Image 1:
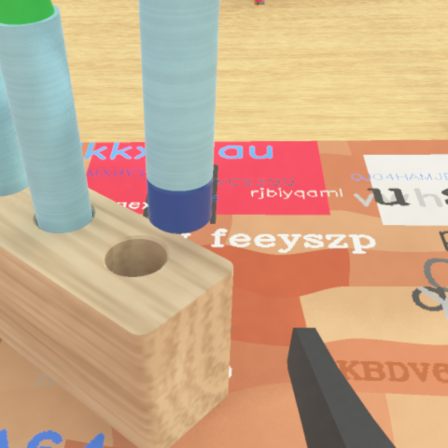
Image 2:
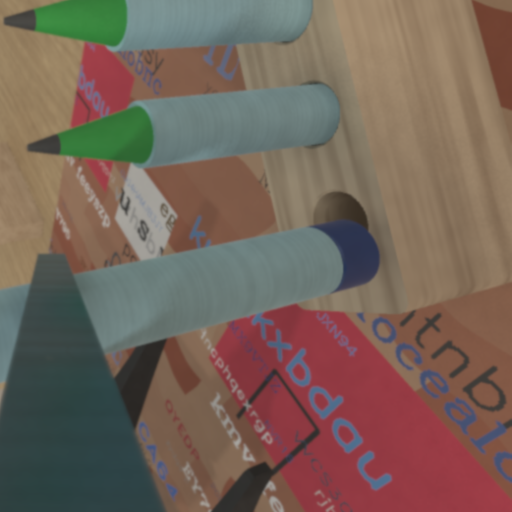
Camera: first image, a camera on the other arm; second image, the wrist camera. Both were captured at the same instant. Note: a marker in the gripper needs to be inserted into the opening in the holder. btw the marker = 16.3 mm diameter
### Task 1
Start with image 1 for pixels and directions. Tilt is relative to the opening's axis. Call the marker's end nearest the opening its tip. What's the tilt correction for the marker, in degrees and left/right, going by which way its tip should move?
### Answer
2° right
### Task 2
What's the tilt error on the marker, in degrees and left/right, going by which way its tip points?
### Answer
2° left
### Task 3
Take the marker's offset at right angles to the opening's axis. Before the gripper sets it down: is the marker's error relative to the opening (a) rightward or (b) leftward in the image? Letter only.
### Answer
a
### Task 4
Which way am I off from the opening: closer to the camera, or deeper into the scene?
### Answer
Deeper into the scene.
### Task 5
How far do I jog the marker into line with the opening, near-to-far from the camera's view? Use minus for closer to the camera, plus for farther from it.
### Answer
-2.0 mm
